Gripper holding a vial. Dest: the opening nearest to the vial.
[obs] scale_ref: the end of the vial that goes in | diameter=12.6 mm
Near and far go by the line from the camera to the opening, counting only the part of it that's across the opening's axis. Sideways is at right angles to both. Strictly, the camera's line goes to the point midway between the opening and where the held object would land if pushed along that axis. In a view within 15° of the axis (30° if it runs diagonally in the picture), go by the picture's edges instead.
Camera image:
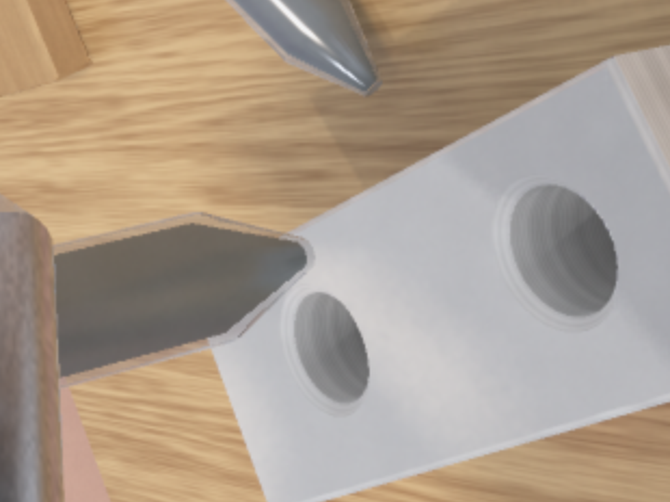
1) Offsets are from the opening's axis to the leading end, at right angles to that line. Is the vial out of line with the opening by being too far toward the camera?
No
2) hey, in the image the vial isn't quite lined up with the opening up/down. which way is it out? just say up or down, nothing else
up
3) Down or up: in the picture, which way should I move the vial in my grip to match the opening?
down
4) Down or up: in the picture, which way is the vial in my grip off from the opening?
up
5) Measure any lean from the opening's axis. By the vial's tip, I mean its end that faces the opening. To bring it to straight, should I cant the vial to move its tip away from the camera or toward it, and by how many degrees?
Tip away from the camera, 2.5°
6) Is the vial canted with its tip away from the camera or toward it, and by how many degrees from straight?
Tip toward the camera, 2.5°
